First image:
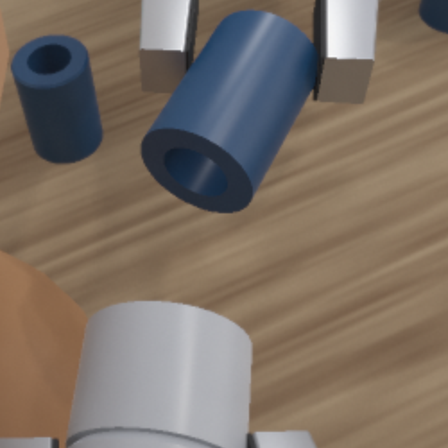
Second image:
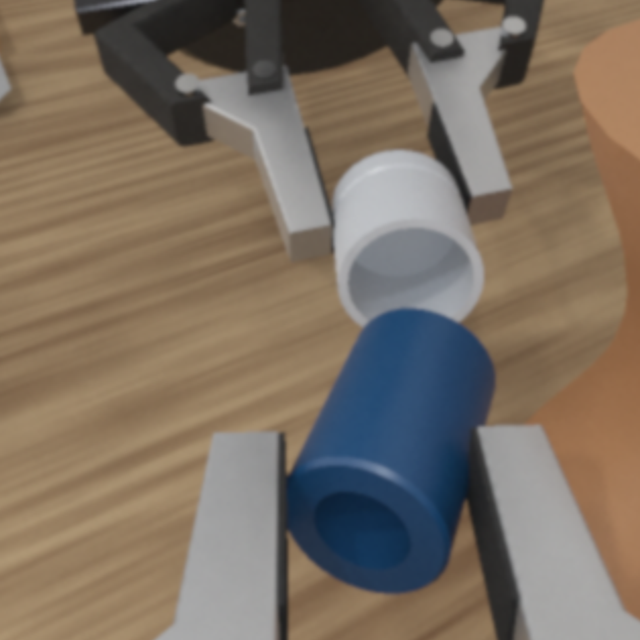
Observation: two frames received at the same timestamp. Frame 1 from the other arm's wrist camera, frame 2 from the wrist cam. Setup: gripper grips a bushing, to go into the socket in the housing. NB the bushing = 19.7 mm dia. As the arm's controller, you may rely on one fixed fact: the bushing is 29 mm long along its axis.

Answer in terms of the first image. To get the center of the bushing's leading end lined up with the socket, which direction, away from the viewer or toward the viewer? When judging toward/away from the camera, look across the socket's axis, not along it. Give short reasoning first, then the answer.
The first image: leading end at [195, 172], socket at [167, 340]
The second image: leading end at [423, 368], socket at [410, 281]
Let g be the gap along the axis, d the offset away from the first image's camera, and s the offset to the right in the first image
s ≈ 1.4 mm
In the first image it looks 26.5 mm out along the axis: 0.91 g - 0.42 d = 26.5
In the second image it looks 11.8 mm out along the axis: 0.59 g + 0.8 d - 0.11 s = 11.8
Solving: g = 26.9 mm, d = -4.9 mm
Final answer: Away
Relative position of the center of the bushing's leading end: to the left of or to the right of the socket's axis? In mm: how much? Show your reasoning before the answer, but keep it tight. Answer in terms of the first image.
Leading end at [195, 172], socket at [167, 340]
Gap along the axis ≈ 27.0 mm
Pushed straight in, it lands at [178, 327]
Its miss has a component of 9.7 px to the right
Scale that way ≈ 7.09 px/mm
Offset = 9.7 / 7.09 = 1.4 mm
Final answer: 1.4 mm right
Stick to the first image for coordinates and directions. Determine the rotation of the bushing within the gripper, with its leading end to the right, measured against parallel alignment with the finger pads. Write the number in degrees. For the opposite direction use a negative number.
-21
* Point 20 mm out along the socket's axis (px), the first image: [180, 224]
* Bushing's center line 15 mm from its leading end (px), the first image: [234, 106]
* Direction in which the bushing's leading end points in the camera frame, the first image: [-0.49, 0.73, -0.47]
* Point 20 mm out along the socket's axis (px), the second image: [427, 362]
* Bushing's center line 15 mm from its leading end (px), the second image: [394, 445]
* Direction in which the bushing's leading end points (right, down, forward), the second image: [0.35, -0.41, 0.84]
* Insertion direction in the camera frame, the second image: [-0.02, -0.44, 0.90]
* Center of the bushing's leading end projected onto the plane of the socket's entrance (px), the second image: [401, 257]
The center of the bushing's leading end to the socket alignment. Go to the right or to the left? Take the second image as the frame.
Right
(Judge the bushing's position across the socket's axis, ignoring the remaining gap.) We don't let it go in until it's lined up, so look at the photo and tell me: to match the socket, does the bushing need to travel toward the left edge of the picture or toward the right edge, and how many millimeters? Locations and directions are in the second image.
Toward the right edge, 0.7 mm
